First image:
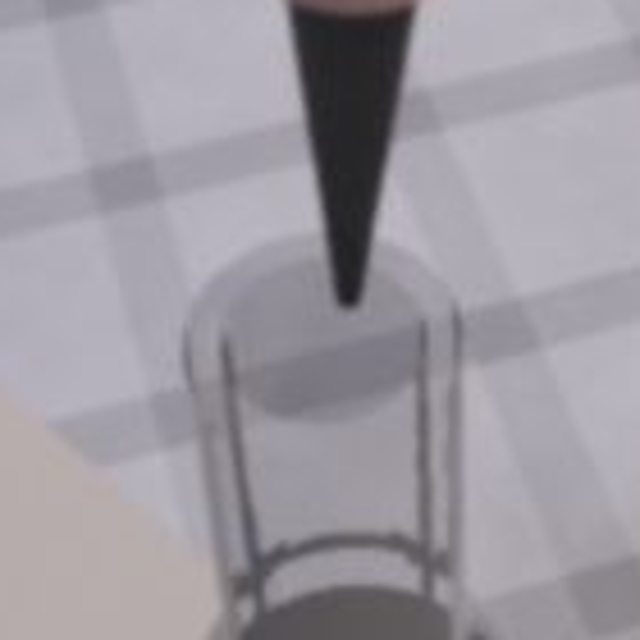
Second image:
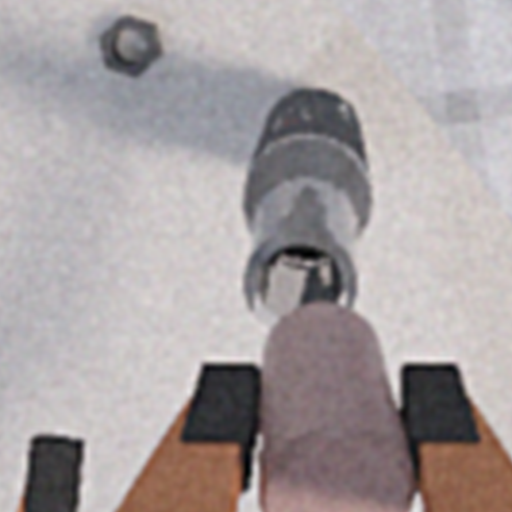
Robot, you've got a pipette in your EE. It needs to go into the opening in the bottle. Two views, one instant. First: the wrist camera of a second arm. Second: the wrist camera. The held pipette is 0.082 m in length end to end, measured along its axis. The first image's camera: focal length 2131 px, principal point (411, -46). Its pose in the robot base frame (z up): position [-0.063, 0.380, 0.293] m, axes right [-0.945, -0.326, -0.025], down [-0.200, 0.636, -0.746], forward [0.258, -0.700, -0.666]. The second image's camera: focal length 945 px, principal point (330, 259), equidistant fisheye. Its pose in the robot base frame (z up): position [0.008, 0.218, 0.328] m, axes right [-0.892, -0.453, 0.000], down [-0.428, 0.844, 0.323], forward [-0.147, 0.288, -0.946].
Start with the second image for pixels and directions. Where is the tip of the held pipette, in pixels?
(313, 268)
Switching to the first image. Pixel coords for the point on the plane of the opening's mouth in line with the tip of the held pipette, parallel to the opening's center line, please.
(348, 300)
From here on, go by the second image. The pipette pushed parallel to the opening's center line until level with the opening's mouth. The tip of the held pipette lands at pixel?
(313, 268)
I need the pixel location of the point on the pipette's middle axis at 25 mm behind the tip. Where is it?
(318, 317)
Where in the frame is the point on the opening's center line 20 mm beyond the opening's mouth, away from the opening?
(297, 323)
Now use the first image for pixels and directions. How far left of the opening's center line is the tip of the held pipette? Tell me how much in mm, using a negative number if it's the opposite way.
-2.4
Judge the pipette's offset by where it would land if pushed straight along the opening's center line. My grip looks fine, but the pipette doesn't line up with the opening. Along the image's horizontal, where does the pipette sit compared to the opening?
To the right of it.
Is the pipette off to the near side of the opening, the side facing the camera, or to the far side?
far
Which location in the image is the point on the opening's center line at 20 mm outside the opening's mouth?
(308, 174)
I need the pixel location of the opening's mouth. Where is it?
(322, 338)
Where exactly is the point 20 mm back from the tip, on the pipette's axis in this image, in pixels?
(350, 134)
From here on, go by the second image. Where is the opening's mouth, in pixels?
(300, 285)
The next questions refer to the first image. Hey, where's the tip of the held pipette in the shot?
(348, 299)
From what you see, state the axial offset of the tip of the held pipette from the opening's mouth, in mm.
0.2
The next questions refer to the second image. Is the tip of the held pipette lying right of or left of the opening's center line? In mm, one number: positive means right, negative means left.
2.3
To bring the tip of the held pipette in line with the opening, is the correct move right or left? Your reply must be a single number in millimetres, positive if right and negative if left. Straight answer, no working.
-2.3
